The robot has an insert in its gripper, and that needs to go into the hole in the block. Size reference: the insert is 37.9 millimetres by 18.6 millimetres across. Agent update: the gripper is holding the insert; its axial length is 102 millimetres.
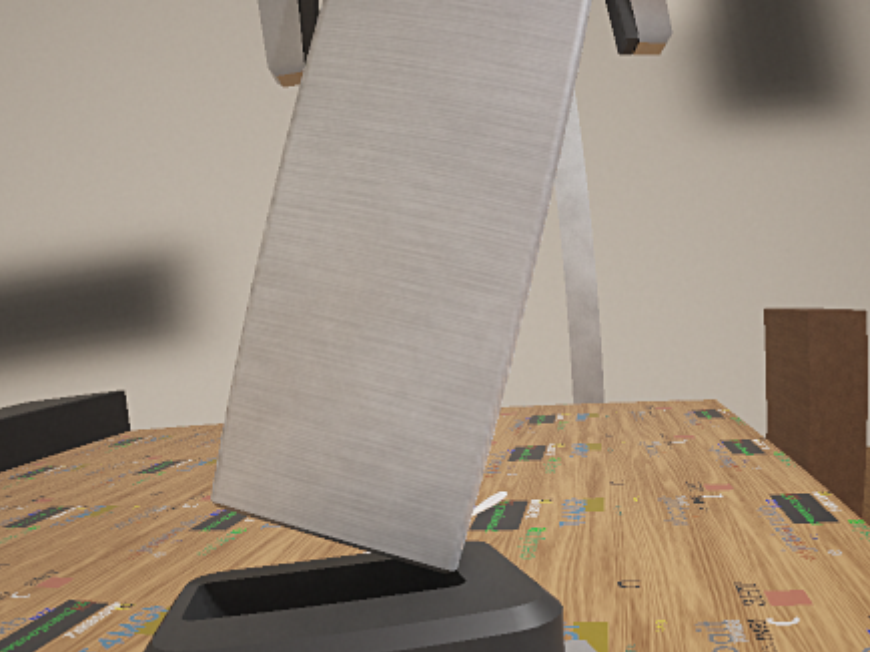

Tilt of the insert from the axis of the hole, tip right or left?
left
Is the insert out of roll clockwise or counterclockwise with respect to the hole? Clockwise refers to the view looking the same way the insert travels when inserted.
clockwise
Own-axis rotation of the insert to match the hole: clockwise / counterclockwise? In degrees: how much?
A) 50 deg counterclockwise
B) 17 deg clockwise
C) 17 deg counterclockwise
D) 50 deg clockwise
C
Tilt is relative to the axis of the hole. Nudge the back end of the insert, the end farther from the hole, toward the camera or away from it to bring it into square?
Away from it
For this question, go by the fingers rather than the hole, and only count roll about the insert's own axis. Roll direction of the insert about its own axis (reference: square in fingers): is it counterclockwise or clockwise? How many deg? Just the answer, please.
clockwise, 6 deg
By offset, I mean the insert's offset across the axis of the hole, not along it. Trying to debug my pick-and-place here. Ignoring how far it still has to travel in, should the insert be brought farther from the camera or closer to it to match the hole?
Closer
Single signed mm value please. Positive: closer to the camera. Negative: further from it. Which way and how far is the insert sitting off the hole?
-7.4
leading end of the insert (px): [341, 525]
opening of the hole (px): [322, 585]
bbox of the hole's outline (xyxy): [178, 552, 469, 622]
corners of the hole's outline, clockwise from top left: [199, 583], [441, 552], [469, 584], [178, 622]
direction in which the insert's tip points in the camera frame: [-0.22, 0.95, 0.23]
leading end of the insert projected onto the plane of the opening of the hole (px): [346, 569]
